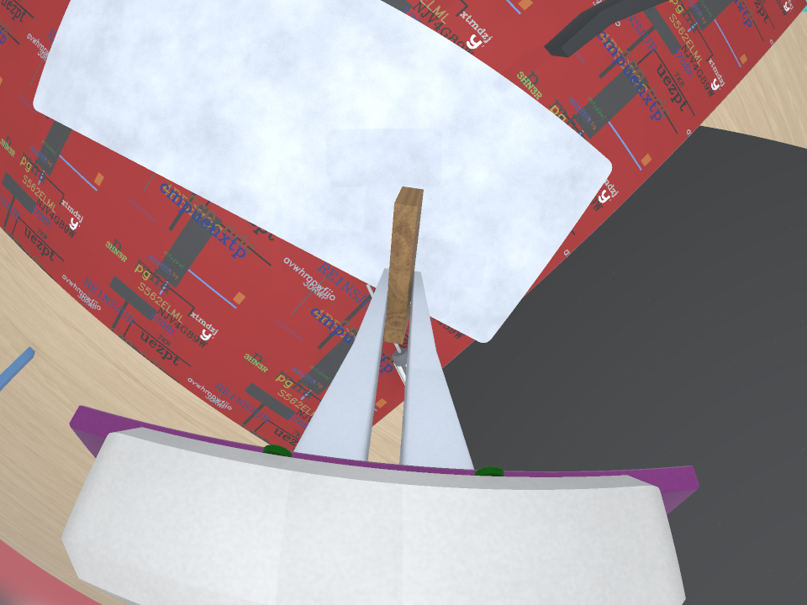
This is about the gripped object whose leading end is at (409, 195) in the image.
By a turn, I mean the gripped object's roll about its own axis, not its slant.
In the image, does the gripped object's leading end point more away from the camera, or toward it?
toward
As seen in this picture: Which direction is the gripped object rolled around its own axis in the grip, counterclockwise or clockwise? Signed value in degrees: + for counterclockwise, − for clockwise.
-7
